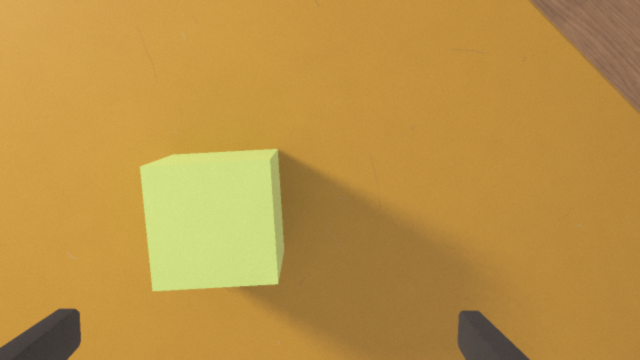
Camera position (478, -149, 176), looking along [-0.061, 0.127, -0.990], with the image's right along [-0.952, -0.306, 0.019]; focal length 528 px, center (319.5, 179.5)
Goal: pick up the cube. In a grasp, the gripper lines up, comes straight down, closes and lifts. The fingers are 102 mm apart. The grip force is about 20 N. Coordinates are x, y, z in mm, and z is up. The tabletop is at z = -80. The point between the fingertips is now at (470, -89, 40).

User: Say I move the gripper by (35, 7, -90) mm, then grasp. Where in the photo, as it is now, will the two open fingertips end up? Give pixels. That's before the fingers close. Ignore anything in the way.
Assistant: (86, 233) and (321, 235)

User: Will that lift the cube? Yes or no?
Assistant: Yes
